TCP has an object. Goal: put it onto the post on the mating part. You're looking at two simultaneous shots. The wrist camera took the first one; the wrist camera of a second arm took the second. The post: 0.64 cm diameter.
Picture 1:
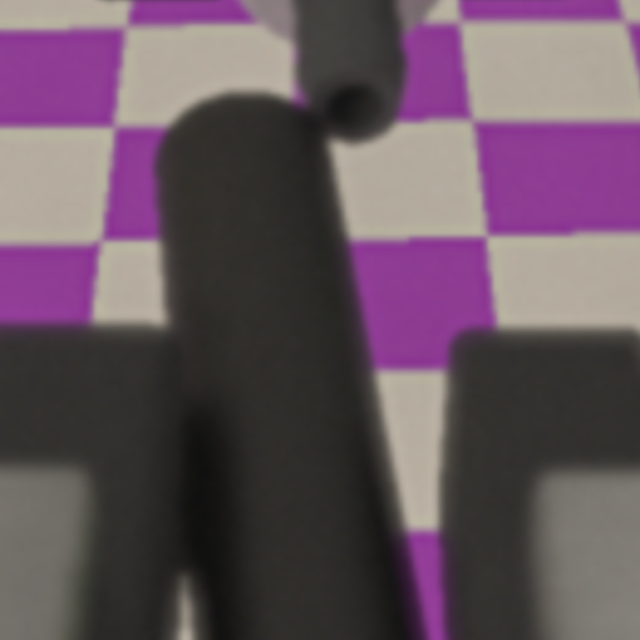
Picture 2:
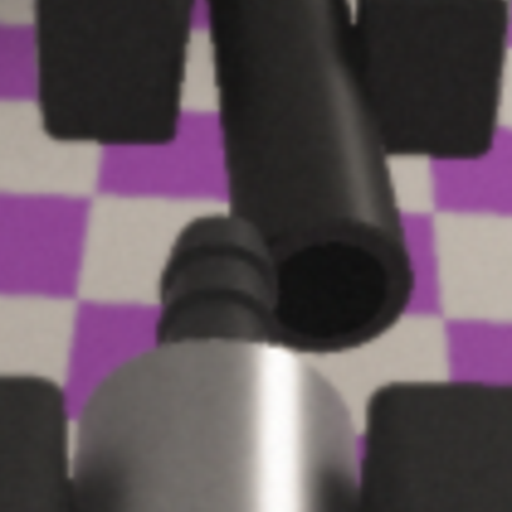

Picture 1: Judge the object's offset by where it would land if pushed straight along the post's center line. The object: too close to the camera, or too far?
Too far
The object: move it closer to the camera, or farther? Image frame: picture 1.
Closer
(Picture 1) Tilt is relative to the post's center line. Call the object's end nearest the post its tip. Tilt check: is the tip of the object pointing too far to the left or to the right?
left
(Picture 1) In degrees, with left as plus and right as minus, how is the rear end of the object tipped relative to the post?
-4°
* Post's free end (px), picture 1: [354, 107]
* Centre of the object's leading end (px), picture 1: [242, 160]
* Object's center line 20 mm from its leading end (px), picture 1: [277, 419]
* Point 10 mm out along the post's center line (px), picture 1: [365, 223]
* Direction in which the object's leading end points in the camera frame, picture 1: [-0.14, -0.64, 0.76]
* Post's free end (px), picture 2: [219, 250]
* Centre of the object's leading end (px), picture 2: [327, 290]
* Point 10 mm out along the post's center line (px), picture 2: [221, 146]
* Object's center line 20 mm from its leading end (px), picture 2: [294, 97]
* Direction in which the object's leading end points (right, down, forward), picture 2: [0.08, 0.62, -0.78]
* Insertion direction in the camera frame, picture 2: [0.01, 0.63, -0.78]
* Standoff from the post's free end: 0 mm
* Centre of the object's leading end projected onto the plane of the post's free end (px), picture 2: [328, 296]
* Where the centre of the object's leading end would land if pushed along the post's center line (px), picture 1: [242, 155]
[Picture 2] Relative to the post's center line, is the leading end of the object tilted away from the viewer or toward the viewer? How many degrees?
0°
